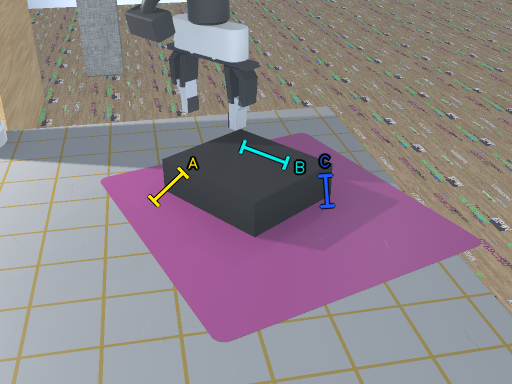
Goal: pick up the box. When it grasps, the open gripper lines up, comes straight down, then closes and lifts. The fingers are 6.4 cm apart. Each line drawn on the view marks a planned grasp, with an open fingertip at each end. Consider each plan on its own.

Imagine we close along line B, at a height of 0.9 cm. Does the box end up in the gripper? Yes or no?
No

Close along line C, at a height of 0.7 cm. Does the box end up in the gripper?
No

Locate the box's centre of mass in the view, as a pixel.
(246, 177)
